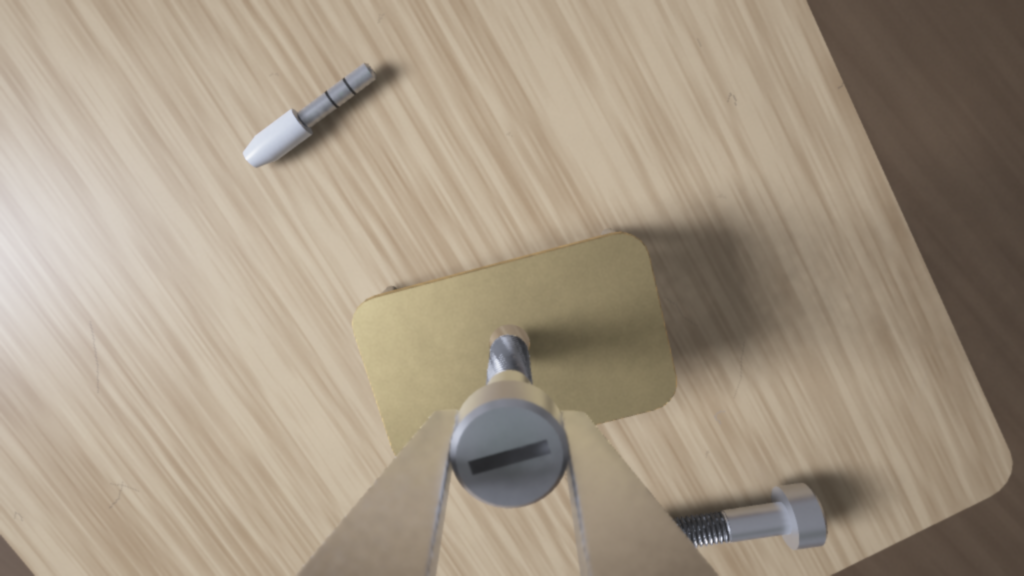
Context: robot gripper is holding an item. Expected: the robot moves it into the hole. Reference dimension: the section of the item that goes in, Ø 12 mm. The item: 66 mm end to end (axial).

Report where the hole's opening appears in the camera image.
x=509, y=344
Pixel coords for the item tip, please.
x=509, y=352
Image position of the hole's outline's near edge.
x=509, y=324
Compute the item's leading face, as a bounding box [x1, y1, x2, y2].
[490, 334, 528, 370]
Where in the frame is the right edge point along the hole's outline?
x=529, y=344
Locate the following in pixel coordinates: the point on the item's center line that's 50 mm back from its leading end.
x=509, y=421
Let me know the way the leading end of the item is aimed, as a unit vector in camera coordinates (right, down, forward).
[0.00, -0.19, 0.98]
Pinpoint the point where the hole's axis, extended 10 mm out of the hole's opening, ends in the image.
x=509, y=353
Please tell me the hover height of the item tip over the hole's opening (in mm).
5 mm
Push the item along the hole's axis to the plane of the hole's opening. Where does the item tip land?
x=509, y=347
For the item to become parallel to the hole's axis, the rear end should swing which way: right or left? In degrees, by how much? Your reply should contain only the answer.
0°
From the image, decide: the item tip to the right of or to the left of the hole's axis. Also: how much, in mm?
0 mm
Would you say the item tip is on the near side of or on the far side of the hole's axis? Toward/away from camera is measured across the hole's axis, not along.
Far side
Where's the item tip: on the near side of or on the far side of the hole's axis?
Far side
